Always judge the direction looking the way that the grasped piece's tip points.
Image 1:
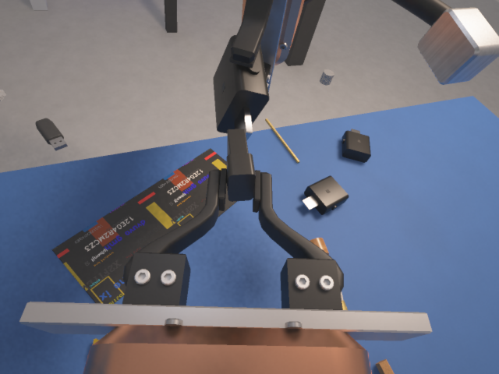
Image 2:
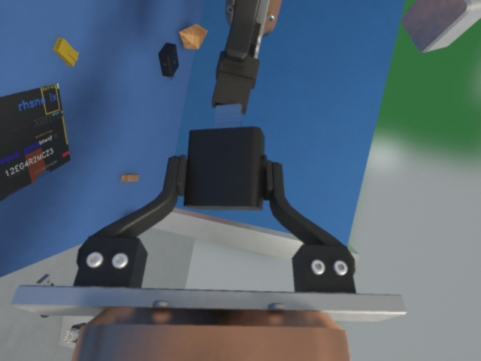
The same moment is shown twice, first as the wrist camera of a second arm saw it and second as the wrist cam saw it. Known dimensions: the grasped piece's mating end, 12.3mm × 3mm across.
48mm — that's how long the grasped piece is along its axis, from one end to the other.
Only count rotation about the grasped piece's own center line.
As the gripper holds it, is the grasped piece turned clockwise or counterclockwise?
counterclockwise
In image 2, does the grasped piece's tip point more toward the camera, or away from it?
away
